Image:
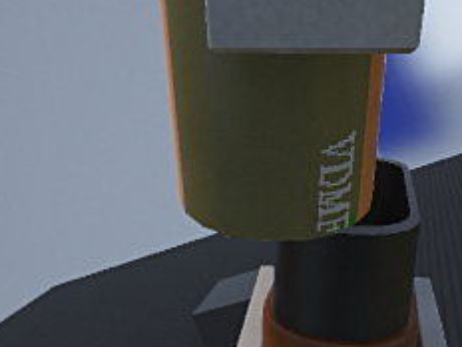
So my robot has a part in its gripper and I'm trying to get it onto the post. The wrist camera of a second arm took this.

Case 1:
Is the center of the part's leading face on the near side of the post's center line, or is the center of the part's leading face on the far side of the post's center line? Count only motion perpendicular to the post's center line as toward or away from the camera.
near side
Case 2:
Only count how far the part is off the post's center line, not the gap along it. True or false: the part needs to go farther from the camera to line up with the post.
True
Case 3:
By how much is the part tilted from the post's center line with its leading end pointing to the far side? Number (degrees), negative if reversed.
14
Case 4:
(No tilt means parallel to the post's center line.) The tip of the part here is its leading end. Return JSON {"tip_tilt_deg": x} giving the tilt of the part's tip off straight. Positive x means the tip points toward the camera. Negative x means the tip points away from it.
{"tip_tilt_deg": -14}
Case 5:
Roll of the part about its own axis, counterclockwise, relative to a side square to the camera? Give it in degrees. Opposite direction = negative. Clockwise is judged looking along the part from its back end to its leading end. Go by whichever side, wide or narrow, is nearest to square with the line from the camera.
-5
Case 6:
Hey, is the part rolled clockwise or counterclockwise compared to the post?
counterclockwise
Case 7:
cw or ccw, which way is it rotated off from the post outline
ccw
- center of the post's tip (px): (353, 183)
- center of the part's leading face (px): (287, 141)
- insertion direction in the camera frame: [-0.04, 0.97, 0.25]
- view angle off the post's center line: 76°
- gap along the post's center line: 8.5 mm
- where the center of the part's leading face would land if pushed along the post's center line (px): (285, 191)
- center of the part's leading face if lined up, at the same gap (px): (356, 136)
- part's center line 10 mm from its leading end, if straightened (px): (289, 79)
